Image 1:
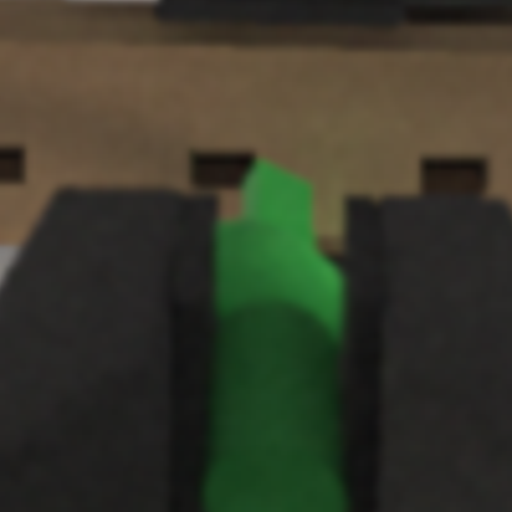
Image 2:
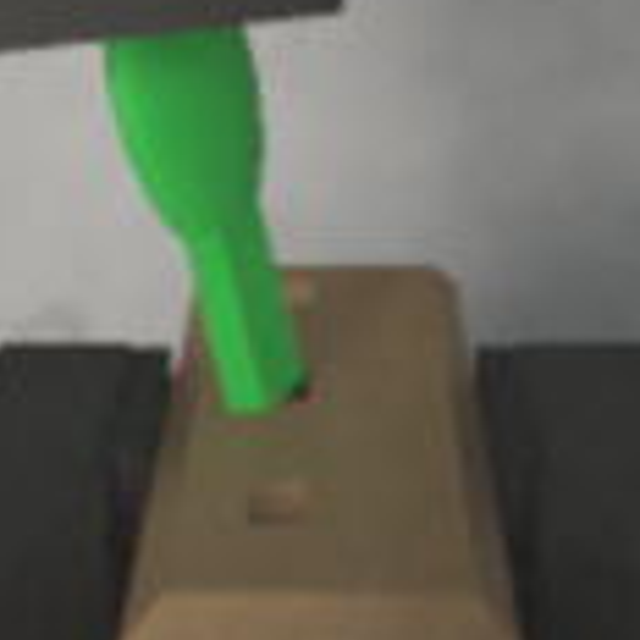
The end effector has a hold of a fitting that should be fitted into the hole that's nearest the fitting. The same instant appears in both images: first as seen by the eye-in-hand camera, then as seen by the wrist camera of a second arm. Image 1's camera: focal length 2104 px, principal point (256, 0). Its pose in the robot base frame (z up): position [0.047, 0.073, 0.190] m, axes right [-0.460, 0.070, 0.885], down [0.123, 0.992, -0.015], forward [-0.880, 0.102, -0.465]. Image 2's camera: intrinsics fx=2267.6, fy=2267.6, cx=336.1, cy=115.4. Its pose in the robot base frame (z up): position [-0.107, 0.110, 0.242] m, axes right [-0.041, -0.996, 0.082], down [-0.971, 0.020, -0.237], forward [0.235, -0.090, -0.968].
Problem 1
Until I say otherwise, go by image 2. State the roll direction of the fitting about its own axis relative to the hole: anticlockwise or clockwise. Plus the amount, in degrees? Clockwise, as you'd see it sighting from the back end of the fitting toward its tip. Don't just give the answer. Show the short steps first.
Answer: Across its tip, its midline runs from (249, 396) to (286, 394)
Matched to the hole, that would run from (246, 400) to (288, 390)
So it's rolled about 27° clockwise
Answer: clockwise, 27 degrees

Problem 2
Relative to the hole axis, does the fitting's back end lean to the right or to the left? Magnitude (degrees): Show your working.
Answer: Tip at (267, 395)
10 mm back along its center line: (223, 225)
If it were straight, that would be at (266, 220)
The difference has a component of 43.2 px to the left
At about 18.43 px/mm, that's 43.2 / 18.43 = 2.3 mm
Its back end leans asin(2.3 / 10) = 13° that way, so its tip points to the right
Answer: left, 13 degrees

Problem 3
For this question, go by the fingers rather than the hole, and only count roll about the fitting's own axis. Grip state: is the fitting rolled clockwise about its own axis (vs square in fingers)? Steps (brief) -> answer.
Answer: Across its tip, its midline runs from (249, 396) to (286, 394)
Square in the fingers, that would run from (246, 400) to (288, 390)
So it's rolled about 28° clockwise
Answer: yes

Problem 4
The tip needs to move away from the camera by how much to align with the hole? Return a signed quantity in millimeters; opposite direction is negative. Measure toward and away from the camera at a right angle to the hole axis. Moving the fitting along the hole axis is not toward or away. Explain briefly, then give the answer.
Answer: Tip at (267, 395), hole at (284, 383)
Gap along the axis ≈ 0.8 mm
Pushed straight in, it lands at (267, 409)
Its miss has a component of 25.6 px nearer to the camera
Scale that way ≈ 6.08 px/mm
Offset = 25.6 / 6.08 = 4.2 mm
Answer: 4.2

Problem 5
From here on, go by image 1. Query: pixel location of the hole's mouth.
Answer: (222, 169)

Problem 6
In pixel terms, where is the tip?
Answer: (278, 183)

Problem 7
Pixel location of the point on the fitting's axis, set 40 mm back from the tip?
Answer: (275, 471)

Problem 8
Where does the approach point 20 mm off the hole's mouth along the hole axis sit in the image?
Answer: (213, 224)

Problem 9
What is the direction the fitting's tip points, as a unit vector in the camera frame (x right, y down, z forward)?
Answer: [0.01, -0.33, 0.94]

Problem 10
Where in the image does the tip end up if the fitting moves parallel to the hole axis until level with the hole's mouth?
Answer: (278, 181)
